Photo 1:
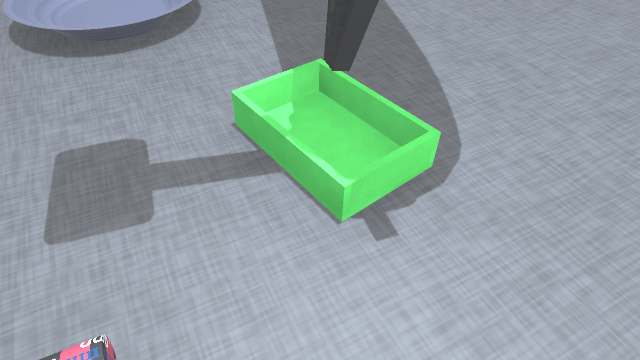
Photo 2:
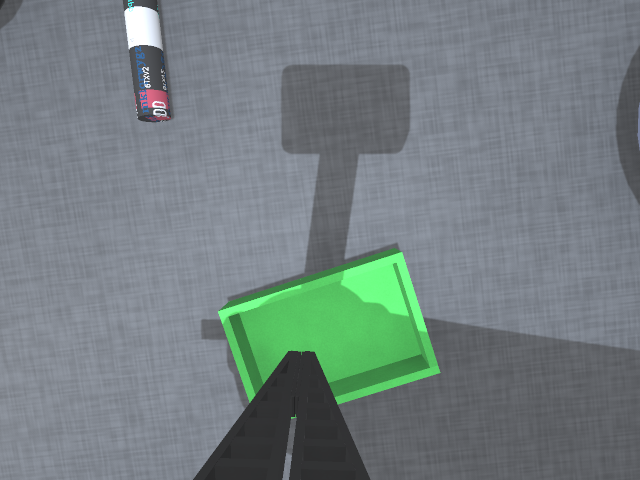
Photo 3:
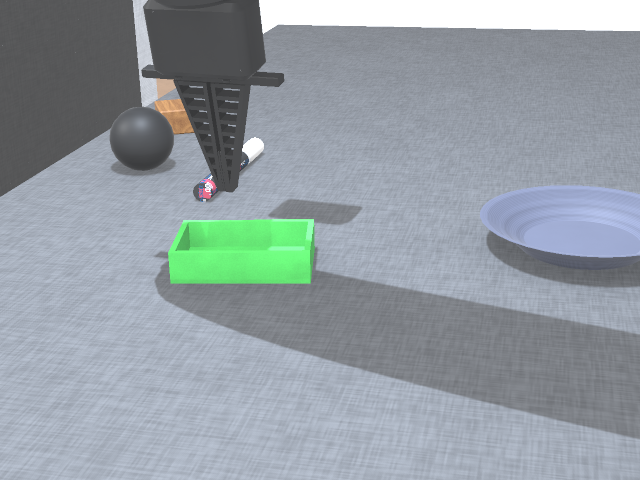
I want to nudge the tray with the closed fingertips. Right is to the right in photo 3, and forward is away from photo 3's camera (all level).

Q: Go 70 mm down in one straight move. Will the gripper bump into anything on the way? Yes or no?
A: Yes
